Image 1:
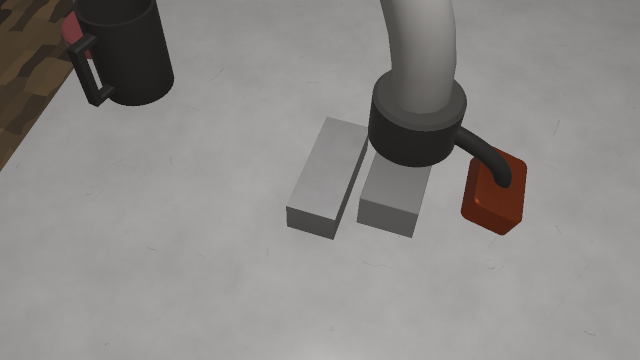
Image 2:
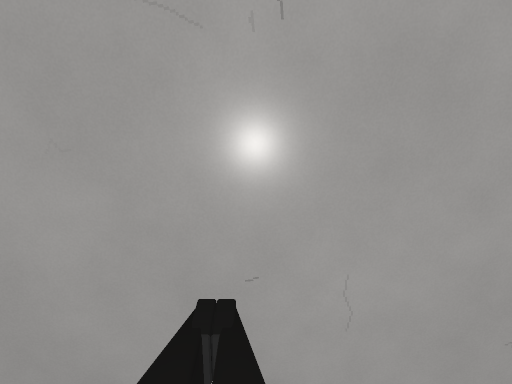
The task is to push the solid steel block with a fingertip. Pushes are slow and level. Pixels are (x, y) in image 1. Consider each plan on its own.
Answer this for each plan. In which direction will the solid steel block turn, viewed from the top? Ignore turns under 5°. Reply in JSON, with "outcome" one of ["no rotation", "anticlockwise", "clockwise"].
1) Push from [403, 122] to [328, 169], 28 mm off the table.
{"outcome": "anticlockwise"}
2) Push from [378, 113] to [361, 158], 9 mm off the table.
{"outcome": "clockwise"}
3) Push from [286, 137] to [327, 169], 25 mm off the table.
{"outcome": "no rotation"}
